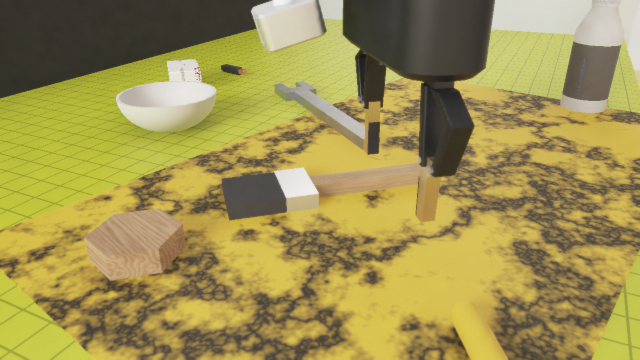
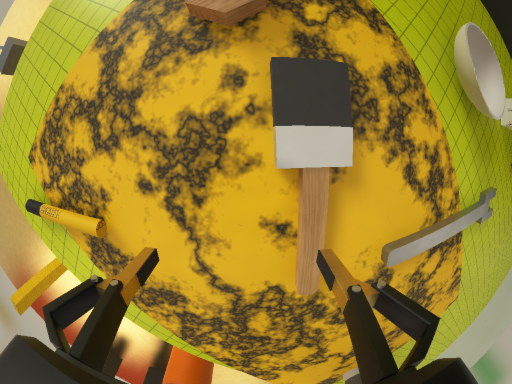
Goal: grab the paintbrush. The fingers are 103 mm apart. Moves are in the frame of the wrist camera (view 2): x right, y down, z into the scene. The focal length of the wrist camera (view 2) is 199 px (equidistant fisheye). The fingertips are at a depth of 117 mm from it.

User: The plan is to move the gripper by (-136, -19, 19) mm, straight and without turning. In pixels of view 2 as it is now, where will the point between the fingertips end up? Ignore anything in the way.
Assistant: (91, 216)

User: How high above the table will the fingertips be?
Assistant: 4 mm

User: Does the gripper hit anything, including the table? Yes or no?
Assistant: Yes
